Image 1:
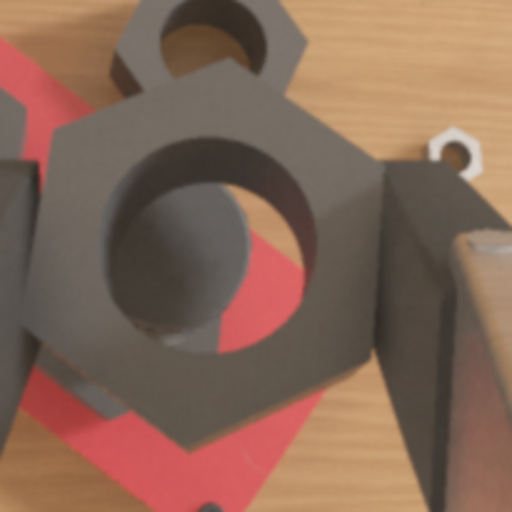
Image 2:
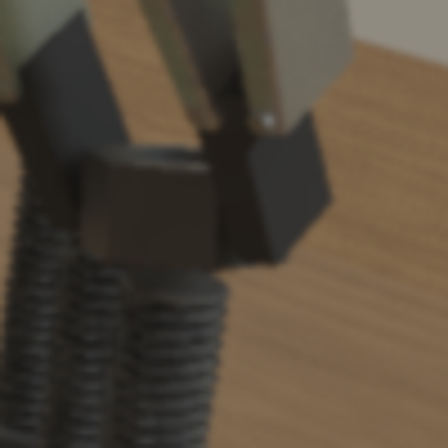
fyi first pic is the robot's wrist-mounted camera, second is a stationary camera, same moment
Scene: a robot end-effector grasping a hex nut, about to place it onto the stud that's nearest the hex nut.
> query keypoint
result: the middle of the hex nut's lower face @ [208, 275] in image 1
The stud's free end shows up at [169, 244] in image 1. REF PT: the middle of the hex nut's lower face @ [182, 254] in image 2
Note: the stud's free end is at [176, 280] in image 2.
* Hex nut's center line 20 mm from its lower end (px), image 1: [208, 242]
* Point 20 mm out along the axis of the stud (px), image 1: [188, 217]
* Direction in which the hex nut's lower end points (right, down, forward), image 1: [-0.06, 0.32, 0.95]
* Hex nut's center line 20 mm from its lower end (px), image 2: [187, 158]
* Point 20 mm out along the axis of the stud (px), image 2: [190, 189]
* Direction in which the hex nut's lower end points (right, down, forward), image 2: [-0.05, 0.99, 0.14]
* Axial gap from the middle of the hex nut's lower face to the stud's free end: 7.9 mm
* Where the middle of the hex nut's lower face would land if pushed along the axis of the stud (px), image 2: [177, 290]
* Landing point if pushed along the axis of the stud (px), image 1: [200, 283]
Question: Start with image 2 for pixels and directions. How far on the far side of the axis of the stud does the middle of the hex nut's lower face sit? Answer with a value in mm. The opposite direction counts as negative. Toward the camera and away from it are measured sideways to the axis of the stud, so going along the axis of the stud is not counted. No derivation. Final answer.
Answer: -6.7
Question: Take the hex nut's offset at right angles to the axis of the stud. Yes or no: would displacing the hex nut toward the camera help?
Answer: No
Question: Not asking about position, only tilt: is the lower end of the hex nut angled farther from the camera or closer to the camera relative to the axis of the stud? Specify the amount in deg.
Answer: Closer, 7°
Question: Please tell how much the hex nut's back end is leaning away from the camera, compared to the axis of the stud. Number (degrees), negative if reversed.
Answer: 7
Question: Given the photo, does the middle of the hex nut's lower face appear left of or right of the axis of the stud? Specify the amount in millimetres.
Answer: Right, 0.4 mm
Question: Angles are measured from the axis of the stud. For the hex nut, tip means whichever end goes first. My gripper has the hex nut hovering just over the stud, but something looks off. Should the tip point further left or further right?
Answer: Further left.
